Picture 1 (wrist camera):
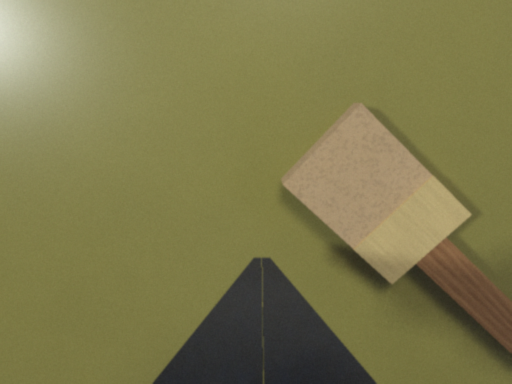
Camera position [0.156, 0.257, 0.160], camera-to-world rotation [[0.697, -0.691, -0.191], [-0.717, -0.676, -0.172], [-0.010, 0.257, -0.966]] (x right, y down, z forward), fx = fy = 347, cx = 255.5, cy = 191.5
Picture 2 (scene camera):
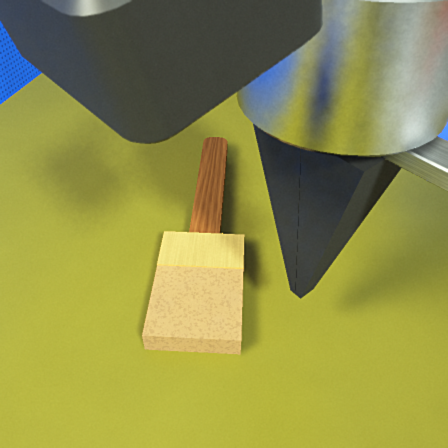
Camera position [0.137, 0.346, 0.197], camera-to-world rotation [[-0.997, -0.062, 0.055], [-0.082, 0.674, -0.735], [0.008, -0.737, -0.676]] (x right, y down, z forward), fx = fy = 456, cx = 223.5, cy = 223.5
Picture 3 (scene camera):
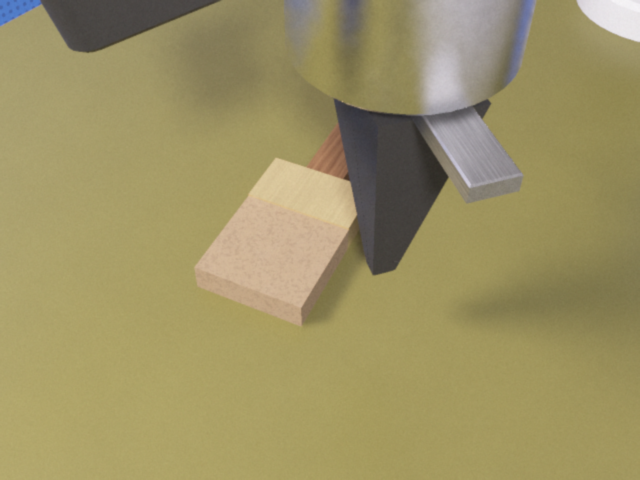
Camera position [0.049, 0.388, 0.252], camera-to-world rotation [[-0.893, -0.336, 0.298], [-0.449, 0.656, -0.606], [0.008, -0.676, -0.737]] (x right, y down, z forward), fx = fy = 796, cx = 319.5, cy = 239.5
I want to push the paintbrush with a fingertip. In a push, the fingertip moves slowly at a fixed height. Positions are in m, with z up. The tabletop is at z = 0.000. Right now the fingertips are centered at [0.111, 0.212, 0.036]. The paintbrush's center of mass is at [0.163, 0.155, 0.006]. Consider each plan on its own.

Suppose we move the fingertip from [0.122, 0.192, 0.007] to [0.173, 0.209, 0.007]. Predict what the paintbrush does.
It slides, and turns clockwise by about 25° (seen from above).

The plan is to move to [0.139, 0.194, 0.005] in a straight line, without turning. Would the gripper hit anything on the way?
Yes.

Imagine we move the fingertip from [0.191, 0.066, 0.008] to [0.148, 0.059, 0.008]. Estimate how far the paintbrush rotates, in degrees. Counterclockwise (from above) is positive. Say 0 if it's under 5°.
-14

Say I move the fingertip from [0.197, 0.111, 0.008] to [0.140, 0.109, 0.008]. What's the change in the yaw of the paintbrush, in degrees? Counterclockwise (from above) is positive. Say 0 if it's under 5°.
-24

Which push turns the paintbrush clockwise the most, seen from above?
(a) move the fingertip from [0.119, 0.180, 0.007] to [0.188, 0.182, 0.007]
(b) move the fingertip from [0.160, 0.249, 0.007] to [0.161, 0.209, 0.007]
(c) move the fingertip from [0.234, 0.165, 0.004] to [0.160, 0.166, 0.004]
(a)
